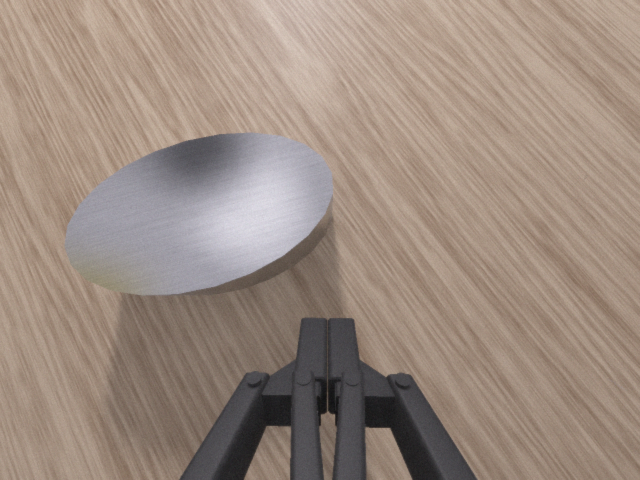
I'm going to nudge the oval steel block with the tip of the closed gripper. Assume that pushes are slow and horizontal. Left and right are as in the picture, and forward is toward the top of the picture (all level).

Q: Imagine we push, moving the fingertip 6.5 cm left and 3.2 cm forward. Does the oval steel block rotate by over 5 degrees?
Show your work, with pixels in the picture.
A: The push goes from (327, 333) to (181, 259).
In the picture, it goes mostly left.
The center of mass is at (217, 221). Projected to the push's height, it's at (214, 218).
The push's line passes below the center of mass.
Pushing left, below the center of mass, turns it clockwise.
Answer: Yes

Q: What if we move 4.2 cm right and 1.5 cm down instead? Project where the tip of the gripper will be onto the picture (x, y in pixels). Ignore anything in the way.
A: (418, 329)

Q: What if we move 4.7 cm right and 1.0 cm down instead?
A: (432, 331)

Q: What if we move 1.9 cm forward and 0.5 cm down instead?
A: (327, 288)

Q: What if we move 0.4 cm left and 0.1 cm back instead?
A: (317, 337)

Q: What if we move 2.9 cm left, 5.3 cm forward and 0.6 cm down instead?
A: (267, 215)

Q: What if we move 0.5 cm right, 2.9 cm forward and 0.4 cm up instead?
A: (339, 264)

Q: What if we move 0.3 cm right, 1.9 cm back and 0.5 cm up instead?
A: (336, 388)
